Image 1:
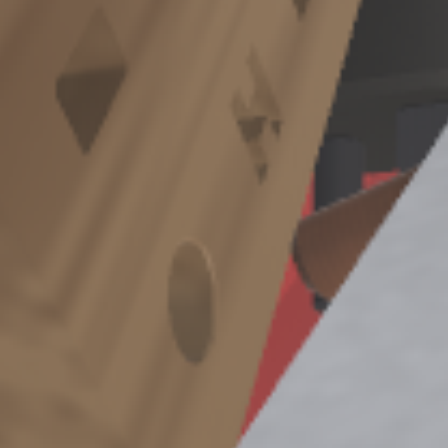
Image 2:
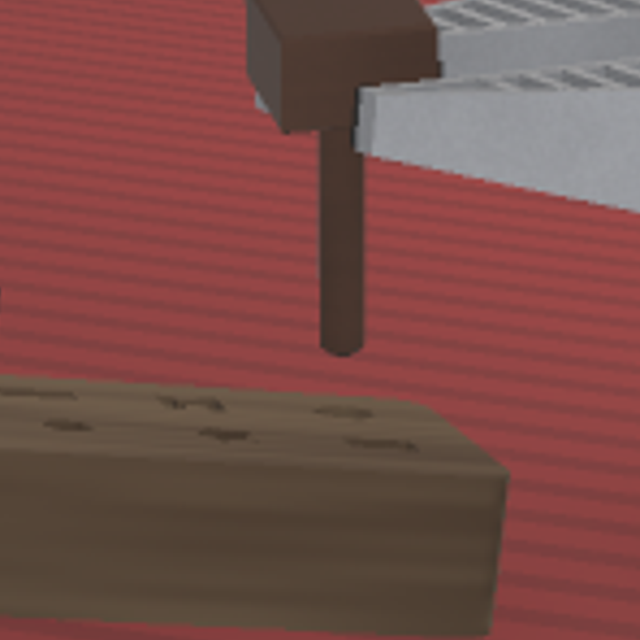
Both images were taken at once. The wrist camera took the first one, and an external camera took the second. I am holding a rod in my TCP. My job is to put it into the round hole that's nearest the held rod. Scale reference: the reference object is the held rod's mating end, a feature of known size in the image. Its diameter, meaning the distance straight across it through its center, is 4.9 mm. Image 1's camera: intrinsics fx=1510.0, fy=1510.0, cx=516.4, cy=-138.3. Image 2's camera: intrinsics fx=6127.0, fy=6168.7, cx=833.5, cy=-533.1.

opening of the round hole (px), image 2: (342, 412)
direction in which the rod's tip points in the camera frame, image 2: [-0.02, 0.96, 0.27]
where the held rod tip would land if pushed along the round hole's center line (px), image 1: (194, 277)
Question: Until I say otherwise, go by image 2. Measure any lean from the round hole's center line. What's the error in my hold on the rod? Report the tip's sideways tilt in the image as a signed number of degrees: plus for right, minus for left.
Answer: 6°
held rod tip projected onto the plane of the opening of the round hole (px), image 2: (335, 412)
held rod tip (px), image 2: (342, 350)
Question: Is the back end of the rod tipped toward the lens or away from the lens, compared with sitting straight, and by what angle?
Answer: Toward the lens, 14°
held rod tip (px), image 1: (304, 264)
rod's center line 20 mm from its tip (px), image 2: (341, 174)
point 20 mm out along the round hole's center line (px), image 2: (365, 224)
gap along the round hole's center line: 7 mm
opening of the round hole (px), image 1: (194, 299)
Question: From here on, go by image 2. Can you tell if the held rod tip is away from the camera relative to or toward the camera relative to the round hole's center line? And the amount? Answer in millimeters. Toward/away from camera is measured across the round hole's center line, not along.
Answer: toward, 1 mm
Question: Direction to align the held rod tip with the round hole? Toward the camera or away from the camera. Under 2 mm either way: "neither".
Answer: neither
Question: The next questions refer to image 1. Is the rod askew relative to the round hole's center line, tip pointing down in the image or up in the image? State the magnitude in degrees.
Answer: down, 16 degrees
